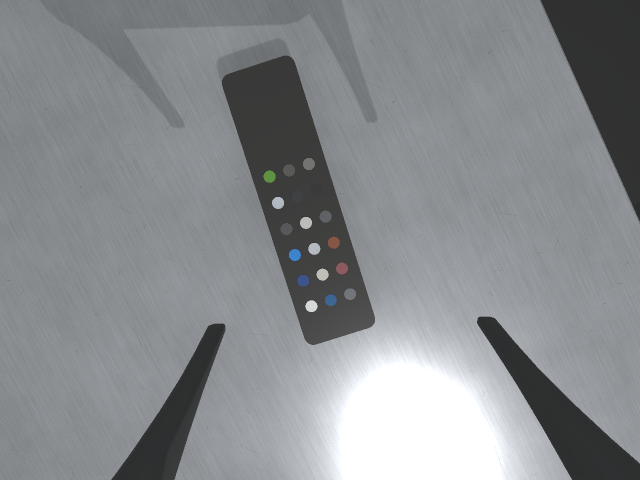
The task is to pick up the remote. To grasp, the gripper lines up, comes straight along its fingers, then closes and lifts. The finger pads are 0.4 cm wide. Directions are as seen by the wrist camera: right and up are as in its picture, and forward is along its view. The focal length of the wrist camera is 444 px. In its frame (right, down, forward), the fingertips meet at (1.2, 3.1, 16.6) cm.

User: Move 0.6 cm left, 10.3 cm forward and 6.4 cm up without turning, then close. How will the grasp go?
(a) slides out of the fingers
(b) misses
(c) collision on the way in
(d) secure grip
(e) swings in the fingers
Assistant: d

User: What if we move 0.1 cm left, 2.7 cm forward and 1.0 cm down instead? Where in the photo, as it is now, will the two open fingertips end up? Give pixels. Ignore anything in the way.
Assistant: (237, 338) and (454, 332)

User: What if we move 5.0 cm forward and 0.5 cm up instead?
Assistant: (247, 297) and (440, 292)

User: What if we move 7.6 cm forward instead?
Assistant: (255, 299) and (427, 295)

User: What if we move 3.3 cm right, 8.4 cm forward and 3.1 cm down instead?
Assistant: (314, 352) and (482, 348)

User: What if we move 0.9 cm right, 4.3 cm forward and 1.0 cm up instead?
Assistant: (264, 289) and (464, 283)

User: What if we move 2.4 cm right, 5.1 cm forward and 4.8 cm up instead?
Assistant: (295, 208) and (488, 203)

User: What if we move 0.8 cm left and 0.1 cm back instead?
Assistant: (202, 328) and (455, 321)

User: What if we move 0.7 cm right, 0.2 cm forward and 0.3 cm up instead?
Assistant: (245, 319) and (495, 313)
